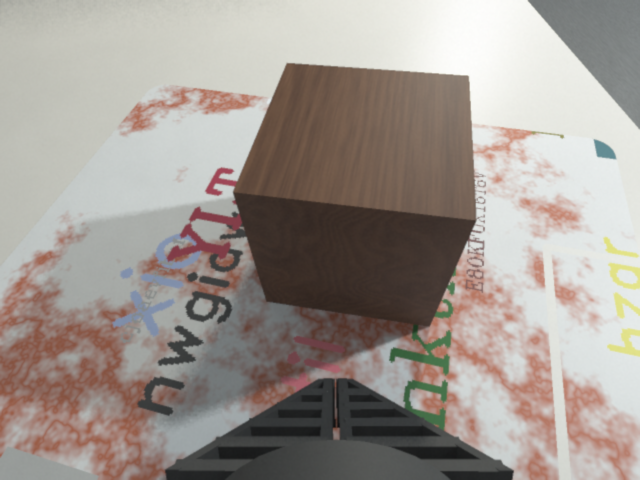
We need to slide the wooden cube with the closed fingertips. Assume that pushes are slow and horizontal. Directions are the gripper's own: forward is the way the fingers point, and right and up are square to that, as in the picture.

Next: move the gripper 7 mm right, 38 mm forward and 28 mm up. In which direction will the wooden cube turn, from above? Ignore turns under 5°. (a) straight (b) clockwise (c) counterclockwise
a
